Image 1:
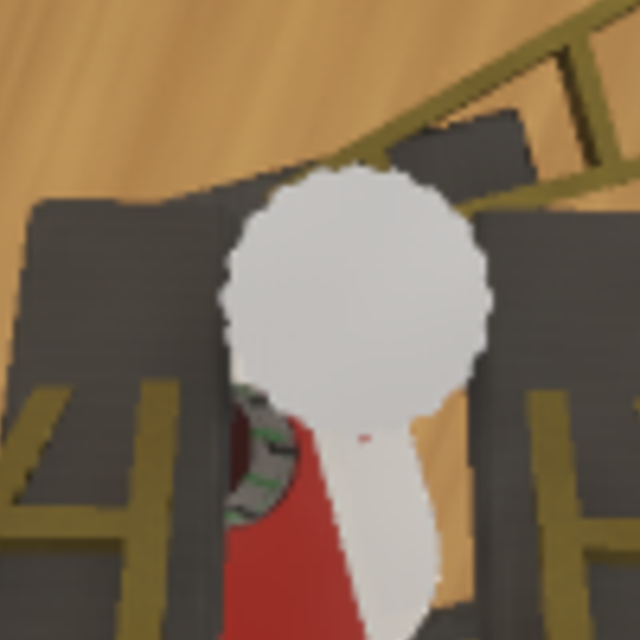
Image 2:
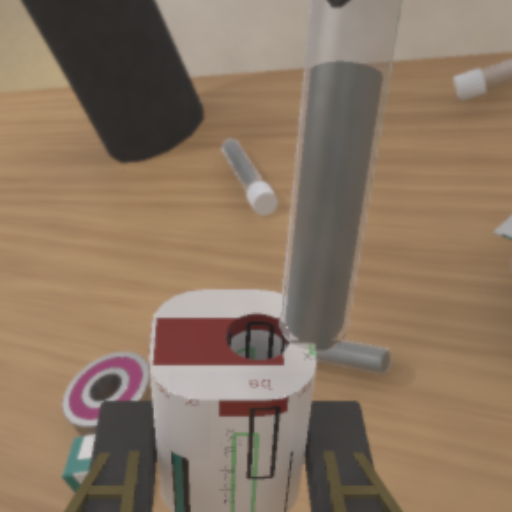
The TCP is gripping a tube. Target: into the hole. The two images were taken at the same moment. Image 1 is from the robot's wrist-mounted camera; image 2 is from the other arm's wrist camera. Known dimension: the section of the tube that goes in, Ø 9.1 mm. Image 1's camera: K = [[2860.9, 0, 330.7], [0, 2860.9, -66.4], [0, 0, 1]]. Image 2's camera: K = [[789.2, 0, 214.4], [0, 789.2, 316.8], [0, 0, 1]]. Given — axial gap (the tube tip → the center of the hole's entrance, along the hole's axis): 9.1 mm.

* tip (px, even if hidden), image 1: (335, 322)
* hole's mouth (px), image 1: (227, 455)
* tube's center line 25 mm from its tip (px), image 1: (341, 316)
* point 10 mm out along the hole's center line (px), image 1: (243, 459)
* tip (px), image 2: (312, 331)
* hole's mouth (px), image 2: (258, 336)
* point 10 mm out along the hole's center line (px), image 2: (260, 286)
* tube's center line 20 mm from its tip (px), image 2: (330, 199)
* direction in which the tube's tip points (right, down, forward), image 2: [-0.03, 0.79, 0.61]
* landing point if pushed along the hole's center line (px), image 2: (307, 376)
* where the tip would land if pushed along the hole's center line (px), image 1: (316, 325)
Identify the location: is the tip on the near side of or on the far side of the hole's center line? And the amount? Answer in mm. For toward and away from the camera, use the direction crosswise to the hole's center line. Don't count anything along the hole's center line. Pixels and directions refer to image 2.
7 mm to the near side
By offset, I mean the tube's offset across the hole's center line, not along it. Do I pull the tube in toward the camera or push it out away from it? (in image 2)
Push it out away from the camera, 7 mm.
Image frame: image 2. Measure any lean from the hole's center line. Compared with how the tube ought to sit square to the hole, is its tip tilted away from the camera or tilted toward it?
Toward it
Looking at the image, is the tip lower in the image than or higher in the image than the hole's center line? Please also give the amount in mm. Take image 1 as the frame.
9 mm higher
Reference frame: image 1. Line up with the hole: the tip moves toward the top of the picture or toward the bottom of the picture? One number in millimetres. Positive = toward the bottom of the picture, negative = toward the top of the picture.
9
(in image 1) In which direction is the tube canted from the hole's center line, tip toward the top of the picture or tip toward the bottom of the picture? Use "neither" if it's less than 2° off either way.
neither
